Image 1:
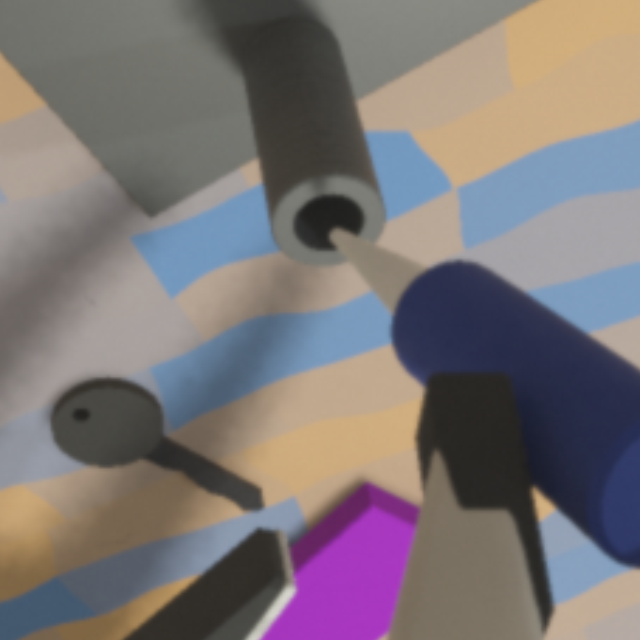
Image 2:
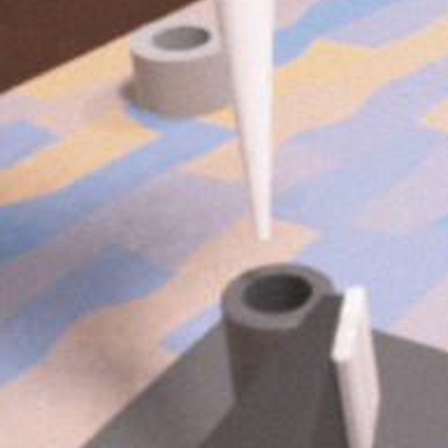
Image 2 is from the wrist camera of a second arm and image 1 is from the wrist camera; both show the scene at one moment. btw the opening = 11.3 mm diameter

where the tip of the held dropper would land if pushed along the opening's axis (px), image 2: (267,281)
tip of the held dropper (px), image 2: (262,238)
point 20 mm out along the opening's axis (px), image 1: (347,307)
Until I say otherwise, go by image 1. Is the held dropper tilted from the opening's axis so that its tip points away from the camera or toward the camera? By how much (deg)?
away, 21 deg
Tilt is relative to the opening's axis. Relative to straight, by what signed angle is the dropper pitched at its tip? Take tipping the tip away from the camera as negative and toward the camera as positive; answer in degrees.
-21°
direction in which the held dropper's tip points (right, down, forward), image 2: [0.06, 0.99, 0.15]
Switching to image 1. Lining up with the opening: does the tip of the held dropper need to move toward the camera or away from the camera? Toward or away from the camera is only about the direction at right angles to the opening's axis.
away
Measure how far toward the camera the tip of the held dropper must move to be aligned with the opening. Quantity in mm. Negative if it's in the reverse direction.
-3.8
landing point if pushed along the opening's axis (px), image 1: (329,202)
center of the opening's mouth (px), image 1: (328,222)
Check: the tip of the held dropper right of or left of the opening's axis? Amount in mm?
right, 0.7 mm
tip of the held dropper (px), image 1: (336,235)
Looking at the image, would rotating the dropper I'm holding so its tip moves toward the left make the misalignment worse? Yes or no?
Yes
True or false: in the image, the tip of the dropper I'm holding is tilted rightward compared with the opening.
False
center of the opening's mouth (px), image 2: (277,293)
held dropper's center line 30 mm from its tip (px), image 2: (246,45)
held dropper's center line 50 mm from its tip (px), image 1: (468,336)
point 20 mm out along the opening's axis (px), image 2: (265,184)
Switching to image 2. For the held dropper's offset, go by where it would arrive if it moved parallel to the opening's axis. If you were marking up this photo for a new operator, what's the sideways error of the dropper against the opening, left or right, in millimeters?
Left, 1.5 mm
